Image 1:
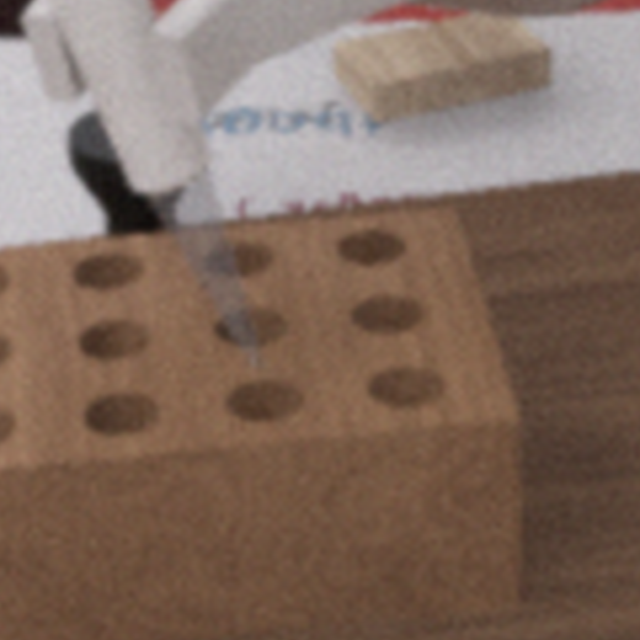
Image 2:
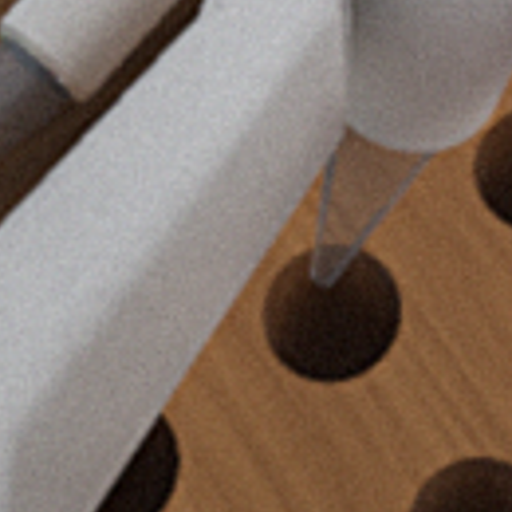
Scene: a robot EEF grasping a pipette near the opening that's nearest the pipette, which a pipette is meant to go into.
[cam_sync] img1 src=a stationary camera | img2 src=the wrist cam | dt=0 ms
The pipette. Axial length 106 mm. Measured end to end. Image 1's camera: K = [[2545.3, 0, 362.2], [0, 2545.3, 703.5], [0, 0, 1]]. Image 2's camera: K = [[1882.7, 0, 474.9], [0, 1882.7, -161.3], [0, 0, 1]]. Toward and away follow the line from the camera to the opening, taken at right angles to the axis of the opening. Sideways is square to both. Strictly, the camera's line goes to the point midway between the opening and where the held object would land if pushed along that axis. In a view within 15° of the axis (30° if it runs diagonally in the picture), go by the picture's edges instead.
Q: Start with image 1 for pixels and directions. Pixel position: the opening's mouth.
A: (264, 400)

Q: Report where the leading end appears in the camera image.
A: (258, 366)

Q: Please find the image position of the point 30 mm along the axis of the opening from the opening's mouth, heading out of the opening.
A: (253, 236)

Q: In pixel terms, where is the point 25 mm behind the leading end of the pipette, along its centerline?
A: (200, 233)

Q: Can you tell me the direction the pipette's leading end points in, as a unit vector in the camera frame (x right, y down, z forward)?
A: [0.33, 0.75, 0.58]

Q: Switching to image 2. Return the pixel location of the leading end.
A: (322, 275)

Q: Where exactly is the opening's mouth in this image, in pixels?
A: (332, 312)

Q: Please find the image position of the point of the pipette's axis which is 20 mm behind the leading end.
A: (366, 171)

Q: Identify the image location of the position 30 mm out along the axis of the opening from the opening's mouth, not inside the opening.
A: (288, 200)

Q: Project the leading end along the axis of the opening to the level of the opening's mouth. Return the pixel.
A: (332, 299)

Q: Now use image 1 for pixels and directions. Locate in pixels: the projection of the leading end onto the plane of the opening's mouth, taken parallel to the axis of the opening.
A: (260, 404)

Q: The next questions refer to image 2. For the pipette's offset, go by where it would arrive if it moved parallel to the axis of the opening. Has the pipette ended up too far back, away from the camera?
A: Yes

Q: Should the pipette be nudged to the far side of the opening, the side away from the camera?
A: No

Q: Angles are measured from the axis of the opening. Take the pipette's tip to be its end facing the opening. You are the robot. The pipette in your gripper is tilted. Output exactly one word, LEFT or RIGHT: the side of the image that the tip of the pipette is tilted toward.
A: LEFT

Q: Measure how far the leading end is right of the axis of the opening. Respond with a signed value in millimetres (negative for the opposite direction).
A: 0

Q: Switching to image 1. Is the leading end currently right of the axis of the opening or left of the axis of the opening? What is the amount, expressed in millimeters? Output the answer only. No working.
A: 1 mm left
